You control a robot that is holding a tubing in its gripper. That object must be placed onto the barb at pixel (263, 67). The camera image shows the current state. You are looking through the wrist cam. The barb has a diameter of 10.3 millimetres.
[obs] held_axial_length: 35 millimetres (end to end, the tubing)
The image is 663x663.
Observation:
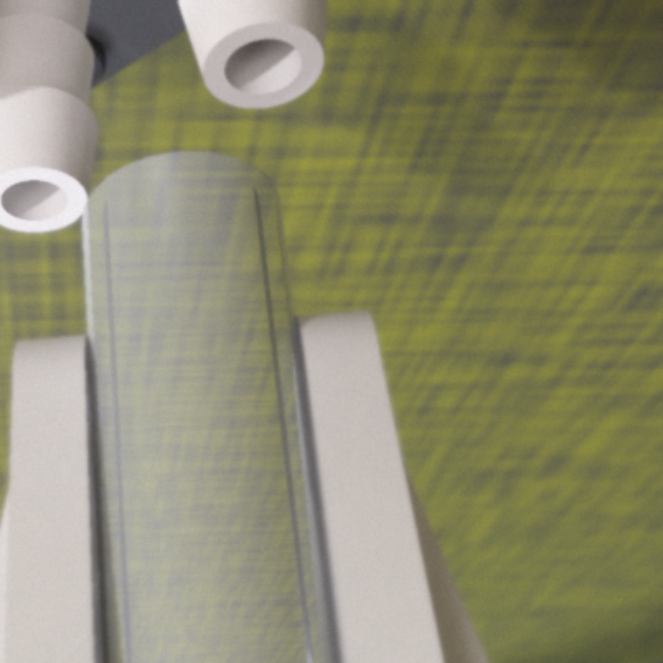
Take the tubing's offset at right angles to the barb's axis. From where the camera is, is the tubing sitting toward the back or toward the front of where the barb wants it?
back
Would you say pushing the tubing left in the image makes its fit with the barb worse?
Yes
